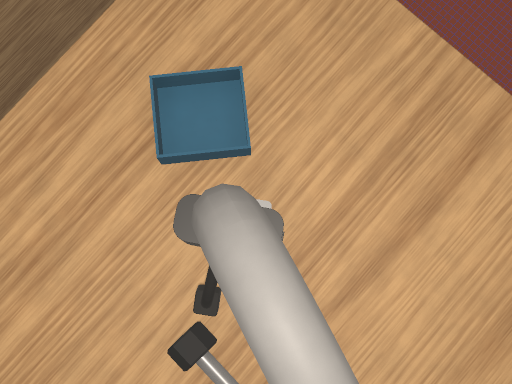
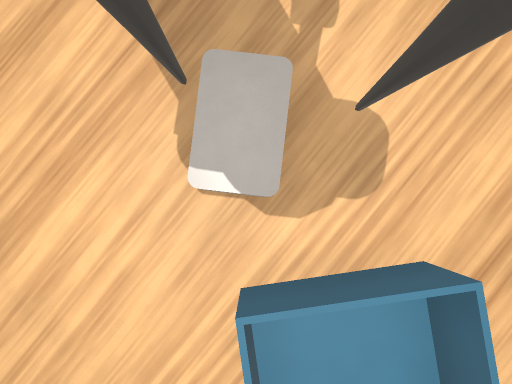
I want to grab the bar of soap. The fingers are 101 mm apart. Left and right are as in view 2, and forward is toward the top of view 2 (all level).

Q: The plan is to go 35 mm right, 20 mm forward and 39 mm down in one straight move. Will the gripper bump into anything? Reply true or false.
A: true
